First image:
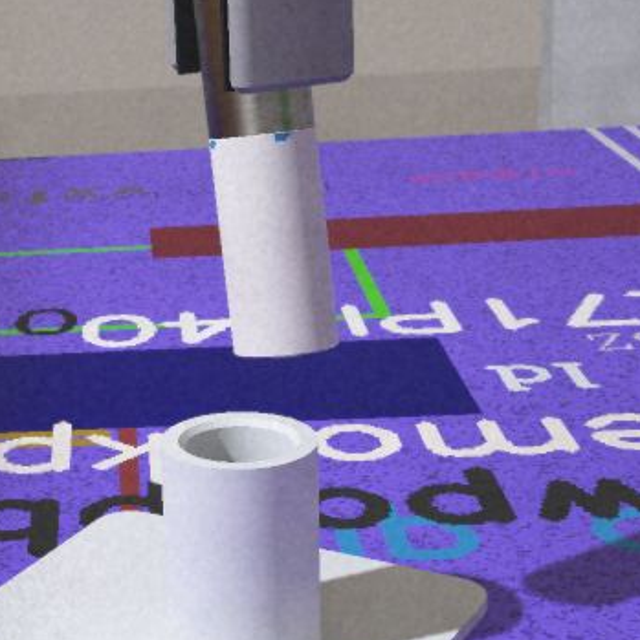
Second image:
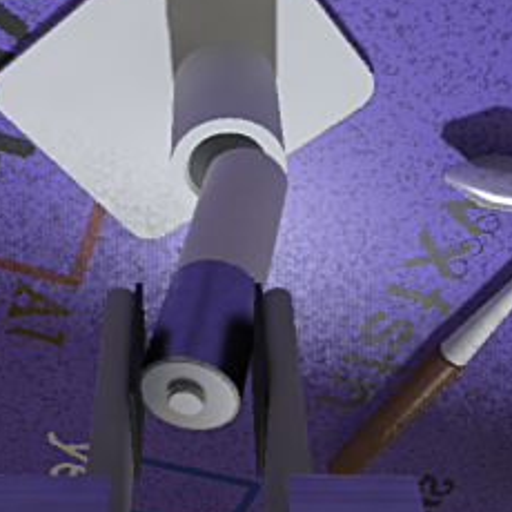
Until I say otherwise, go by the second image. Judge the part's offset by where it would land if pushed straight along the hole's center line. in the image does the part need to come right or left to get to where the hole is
left
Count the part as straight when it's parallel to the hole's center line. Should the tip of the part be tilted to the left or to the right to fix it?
The tip should be tilted to the left.
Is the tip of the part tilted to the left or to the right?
The tip is tilted to the right.
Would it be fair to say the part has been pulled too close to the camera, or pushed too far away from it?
pulled
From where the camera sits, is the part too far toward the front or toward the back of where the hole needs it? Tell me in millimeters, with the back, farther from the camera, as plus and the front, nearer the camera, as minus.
-6 mm
